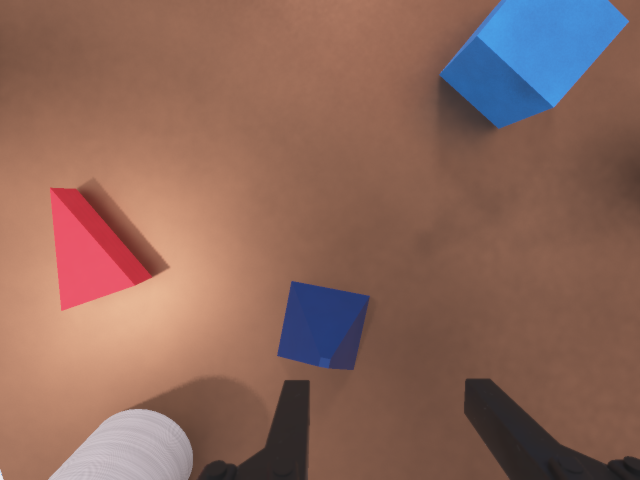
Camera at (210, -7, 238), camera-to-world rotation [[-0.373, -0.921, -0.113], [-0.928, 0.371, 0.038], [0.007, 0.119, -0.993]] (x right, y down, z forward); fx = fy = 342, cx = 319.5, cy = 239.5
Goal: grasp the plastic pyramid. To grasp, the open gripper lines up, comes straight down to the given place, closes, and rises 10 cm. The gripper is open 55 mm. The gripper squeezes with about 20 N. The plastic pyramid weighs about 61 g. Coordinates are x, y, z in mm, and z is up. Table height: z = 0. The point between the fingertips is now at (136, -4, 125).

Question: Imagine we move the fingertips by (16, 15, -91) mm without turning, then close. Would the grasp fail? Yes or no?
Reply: Yes
